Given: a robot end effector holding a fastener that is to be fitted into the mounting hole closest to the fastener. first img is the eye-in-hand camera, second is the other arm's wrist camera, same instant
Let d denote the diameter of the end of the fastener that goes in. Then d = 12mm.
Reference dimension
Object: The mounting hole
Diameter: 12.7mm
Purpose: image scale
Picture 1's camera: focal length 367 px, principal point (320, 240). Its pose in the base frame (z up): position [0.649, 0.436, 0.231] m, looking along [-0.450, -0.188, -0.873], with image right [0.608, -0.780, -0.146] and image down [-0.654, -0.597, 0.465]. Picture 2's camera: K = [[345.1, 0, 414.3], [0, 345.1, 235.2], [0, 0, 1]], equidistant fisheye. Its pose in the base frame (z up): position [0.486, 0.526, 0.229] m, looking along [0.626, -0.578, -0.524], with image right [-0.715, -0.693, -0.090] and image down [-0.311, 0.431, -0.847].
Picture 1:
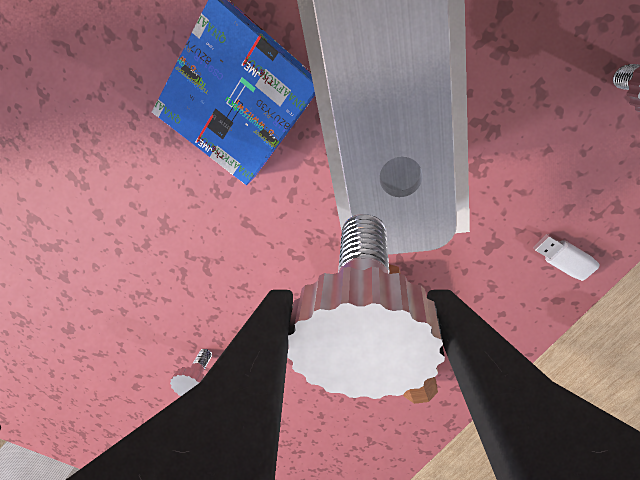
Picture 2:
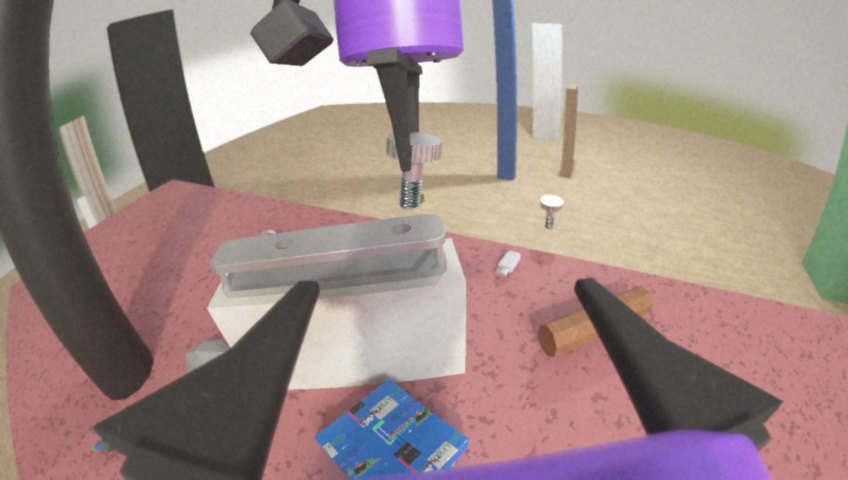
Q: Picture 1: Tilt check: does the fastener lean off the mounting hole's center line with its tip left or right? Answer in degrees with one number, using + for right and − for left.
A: -2
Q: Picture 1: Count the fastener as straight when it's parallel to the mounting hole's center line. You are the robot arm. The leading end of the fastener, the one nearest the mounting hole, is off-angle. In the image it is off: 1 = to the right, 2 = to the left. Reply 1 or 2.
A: 2
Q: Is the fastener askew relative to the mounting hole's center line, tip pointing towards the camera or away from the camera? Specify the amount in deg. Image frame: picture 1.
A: towards, 10°
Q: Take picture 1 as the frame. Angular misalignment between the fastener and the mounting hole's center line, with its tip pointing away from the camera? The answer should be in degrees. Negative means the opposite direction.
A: -10
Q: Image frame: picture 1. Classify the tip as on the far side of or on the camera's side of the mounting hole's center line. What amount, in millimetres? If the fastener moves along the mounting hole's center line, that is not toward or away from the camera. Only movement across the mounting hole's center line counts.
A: far side, 7.5 mm
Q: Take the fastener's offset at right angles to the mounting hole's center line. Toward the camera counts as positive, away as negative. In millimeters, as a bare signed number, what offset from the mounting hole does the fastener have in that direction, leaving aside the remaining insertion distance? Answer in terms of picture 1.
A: -7.5
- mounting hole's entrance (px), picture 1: (400, 177)
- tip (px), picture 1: (363, 231)
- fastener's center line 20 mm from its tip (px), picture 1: (363, 284)
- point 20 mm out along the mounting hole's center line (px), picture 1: (404, 202)
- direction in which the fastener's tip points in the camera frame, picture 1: [0.10, -0.61, 0.78]
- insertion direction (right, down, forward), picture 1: [0.15, -0.47, 0.87]
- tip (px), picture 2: (409, 205)
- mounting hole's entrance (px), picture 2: (400, 228)
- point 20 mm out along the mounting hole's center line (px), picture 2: (397, 199)
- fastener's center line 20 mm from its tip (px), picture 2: (412, 172)
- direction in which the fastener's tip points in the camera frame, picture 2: [-0.09, 0.86, 0.50]
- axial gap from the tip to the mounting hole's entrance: 20.8 mm
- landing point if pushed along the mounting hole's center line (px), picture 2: (412, 237)
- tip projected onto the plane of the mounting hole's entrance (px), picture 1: (366, 201)
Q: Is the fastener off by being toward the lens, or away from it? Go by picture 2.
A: Toward the lens, 11.1 mm.
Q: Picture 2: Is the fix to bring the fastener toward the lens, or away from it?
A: Away from the lens, 11.1 mm.
